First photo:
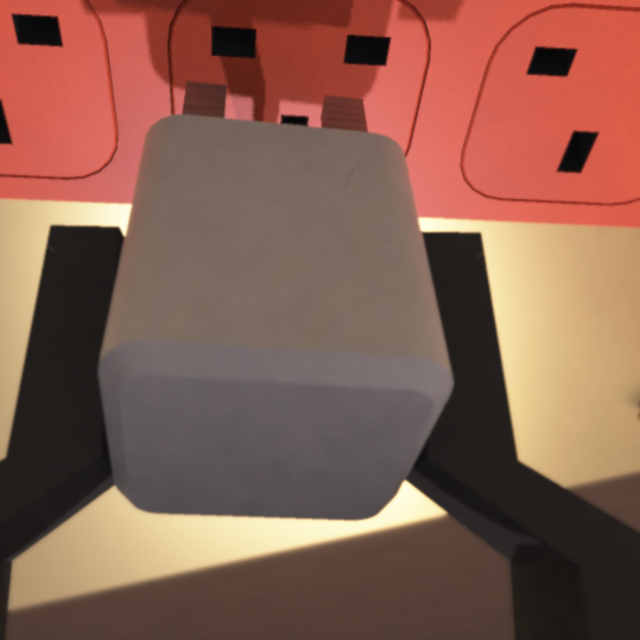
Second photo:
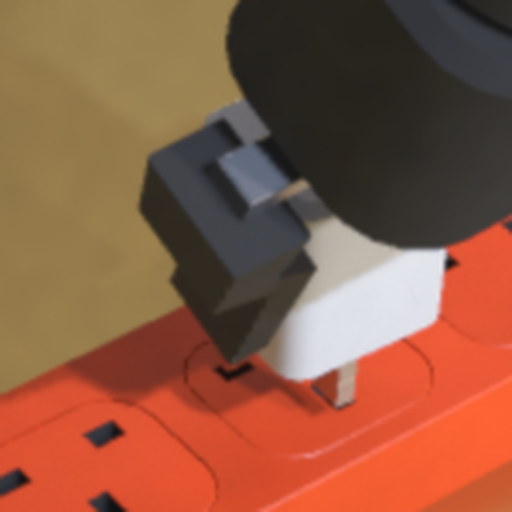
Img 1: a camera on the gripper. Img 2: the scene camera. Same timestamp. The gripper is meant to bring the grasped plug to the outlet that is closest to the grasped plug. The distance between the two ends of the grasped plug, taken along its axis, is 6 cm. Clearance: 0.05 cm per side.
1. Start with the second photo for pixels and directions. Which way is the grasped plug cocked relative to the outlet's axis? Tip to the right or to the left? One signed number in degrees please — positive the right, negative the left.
-2
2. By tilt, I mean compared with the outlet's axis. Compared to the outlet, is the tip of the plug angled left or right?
Left.
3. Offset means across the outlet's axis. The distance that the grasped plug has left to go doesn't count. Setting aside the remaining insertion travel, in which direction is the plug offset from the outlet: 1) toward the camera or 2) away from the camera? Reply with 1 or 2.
1
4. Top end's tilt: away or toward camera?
toward
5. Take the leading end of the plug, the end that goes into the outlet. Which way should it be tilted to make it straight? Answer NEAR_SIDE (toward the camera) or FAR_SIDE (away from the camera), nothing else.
NEAR_SIDE
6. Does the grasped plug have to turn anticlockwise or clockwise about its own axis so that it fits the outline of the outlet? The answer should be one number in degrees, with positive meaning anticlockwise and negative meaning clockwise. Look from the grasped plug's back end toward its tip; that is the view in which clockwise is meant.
3
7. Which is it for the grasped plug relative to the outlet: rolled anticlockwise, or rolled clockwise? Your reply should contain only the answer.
Clockwise
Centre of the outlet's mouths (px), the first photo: [296, 99]
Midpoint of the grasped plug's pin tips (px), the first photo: [268, 148]
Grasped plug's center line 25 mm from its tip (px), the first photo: [268, 248]
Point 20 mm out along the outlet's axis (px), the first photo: [299, 165]
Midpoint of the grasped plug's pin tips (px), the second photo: [309, 369]
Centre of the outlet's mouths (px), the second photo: [308, 372]
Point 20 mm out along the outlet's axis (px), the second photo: [311, 294]
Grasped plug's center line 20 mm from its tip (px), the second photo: [316, 292]
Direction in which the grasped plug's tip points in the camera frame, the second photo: [-0.04, 0.82, 0.57]
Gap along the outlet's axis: 7 mm
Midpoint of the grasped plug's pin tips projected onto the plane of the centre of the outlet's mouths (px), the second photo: [307, 397]
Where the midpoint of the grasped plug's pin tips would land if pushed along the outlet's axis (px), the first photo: [268, 126]
